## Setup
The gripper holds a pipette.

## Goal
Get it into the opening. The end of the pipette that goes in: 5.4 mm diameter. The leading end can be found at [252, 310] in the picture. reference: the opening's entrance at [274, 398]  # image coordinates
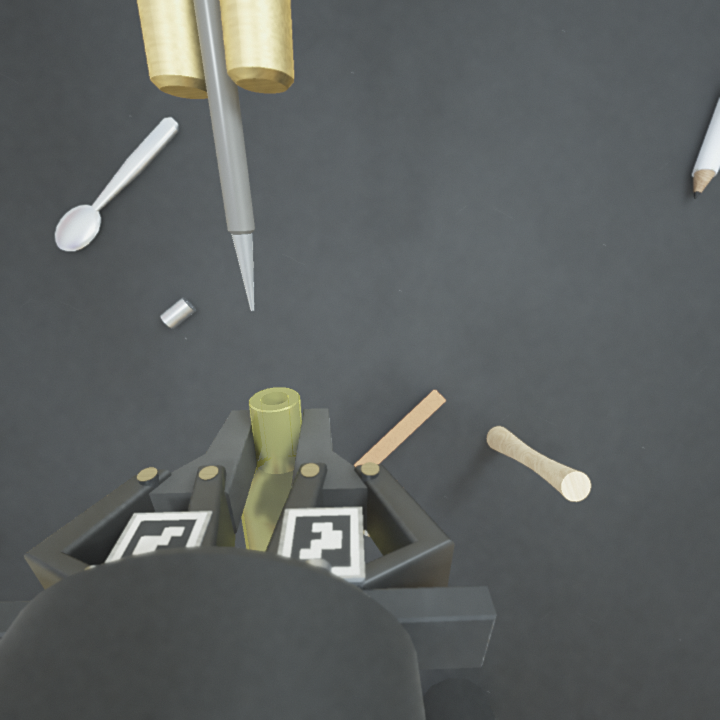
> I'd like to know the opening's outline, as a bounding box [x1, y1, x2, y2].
[260, 391, 288, 405]

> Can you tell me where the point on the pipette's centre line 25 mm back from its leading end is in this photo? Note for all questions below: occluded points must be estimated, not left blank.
[240, 218]

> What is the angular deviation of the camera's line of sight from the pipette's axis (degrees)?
74 degrees

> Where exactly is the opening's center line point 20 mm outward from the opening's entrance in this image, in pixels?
[268, 335]

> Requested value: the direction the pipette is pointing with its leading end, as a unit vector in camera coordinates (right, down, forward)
[0.02, 0.92, 0.40]

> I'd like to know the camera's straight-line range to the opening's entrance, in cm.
11.9 cm

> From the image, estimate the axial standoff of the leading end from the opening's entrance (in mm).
25.9 mm

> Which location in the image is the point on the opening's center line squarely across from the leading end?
[266, 315]

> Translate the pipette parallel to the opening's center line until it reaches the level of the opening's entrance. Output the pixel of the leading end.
[261, 390]

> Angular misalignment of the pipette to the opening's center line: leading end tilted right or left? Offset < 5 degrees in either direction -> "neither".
neither

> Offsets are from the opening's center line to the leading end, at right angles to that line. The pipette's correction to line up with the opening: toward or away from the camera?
Toward

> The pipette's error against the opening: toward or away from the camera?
Away
